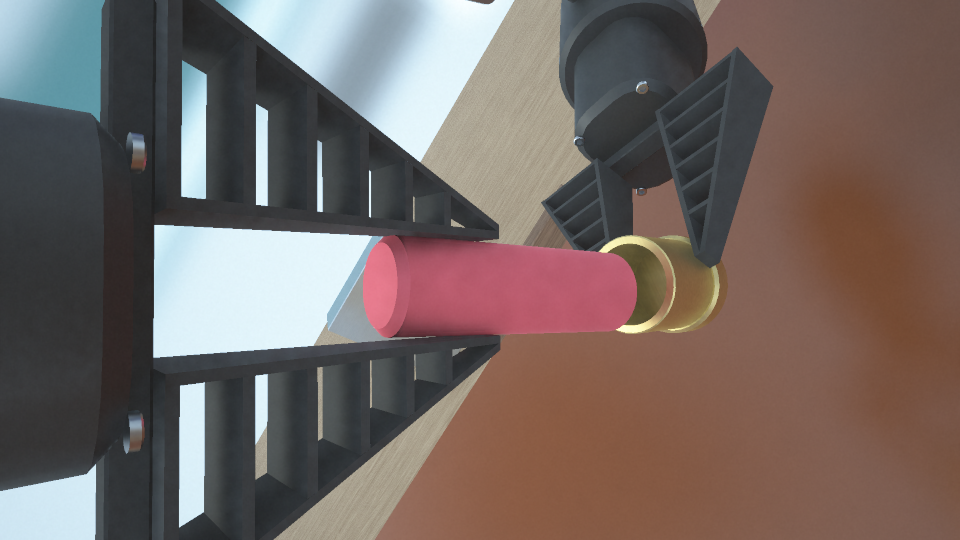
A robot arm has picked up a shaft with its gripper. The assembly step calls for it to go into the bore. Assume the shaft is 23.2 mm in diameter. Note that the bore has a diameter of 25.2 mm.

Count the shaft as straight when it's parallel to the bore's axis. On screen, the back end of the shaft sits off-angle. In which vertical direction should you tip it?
Down
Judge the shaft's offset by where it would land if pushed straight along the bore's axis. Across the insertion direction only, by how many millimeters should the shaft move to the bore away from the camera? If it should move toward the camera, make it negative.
-1 mm
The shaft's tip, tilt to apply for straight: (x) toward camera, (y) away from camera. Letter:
y
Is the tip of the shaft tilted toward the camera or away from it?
toward
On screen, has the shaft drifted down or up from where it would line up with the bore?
Down
